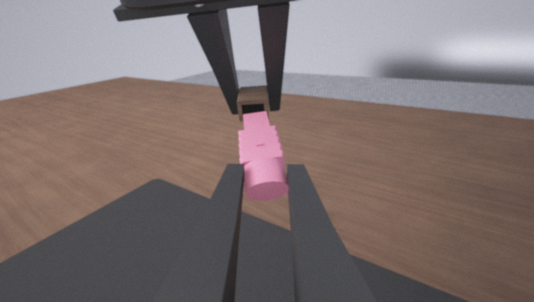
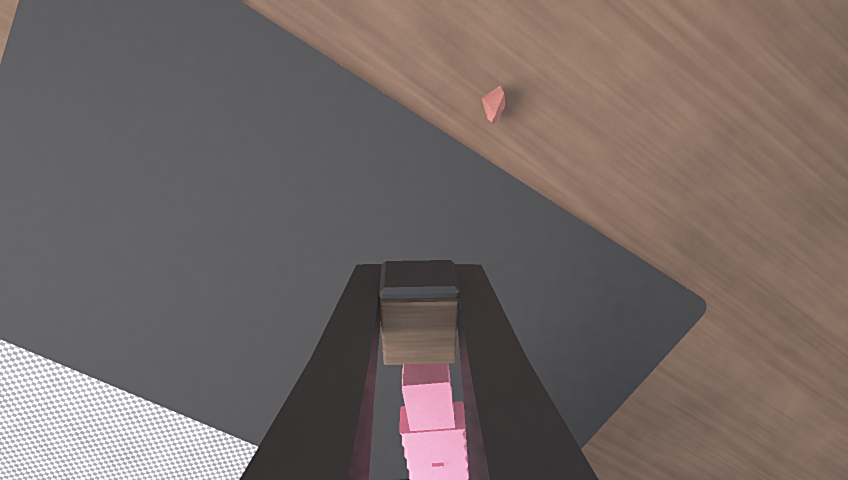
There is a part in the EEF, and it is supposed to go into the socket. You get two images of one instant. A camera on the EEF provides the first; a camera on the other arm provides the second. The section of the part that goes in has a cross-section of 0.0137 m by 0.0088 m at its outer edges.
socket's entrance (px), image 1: (253,110)
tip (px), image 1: (255,119)
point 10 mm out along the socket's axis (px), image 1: (252,118)
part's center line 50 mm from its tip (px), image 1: (264,172)
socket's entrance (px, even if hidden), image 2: (419,345)
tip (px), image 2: (425,372)
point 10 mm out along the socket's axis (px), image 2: (419,371)
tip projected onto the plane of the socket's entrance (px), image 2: (425,344)
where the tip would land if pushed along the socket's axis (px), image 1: (256,110)

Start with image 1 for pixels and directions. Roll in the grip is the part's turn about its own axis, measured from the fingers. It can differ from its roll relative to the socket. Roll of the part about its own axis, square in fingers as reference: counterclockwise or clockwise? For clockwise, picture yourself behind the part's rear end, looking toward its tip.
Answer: counterclockwise

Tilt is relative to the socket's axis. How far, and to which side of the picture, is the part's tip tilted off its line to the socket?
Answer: 6.5° to the left

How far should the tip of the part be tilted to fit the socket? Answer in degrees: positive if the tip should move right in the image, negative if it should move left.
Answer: +6.5°

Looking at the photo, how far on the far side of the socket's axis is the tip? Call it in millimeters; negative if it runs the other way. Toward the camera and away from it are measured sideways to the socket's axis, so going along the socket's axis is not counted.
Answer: -0.2

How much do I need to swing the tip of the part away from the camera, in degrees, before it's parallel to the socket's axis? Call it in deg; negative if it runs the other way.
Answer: -1.2

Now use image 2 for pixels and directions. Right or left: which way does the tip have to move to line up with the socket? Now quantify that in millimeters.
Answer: left, 1.8 mm

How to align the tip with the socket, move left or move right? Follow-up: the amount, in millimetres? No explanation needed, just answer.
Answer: left, 1.8 mm
